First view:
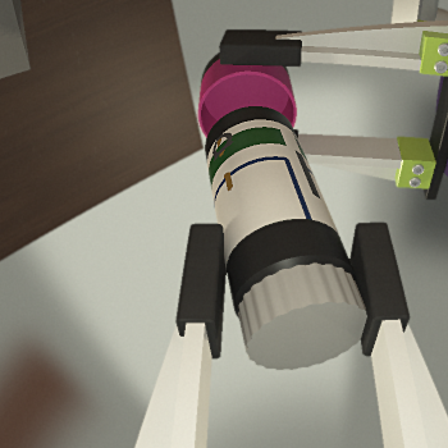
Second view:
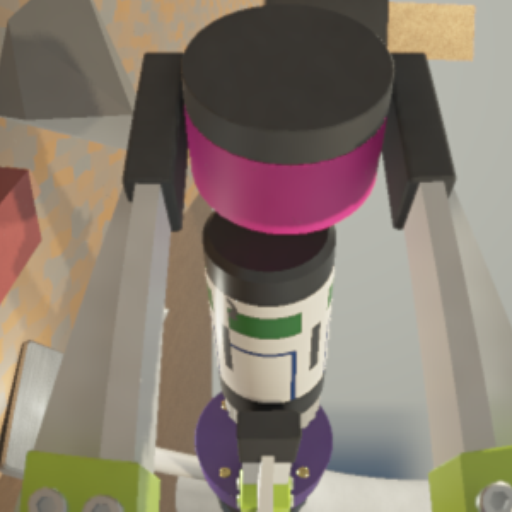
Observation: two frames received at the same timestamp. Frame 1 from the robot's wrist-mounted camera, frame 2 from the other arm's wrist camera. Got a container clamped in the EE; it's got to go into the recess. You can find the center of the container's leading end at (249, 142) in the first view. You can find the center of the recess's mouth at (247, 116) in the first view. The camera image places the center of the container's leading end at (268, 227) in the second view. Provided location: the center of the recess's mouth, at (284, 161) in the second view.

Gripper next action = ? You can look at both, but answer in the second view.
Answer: Tilt the container's tail end 8° away from the camera, pivoting on its leading end. Move the container 3.4 mm right. Then guide it straight in.
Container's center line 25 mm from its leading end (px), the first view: (262, 184)
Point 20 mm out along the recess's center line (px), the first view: (249, 142)
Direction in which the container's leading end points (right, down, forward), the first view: [-0.22, -0.68, 0.70]
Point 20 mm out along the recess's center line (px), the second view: (282, 216)
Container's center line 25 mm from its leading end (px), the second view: (270, 289)
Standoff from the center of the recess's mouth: 24.6 mm
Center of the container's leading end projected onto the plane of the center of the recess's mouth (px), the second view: (269, 161)
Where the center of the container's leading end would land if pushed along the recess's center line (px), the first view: (247, 109)

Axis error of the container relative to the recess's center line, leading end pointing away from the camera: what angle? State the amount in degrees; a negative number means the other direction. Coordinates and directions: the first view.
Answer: -1

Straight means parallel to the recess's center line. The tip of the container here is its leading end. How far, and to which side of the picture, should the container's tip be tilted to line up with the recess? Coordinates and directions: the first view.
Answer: 8° to the right

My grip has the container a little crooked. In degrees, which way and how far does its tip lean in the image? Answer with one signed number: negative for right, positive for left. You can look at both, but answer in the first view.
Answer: 8°
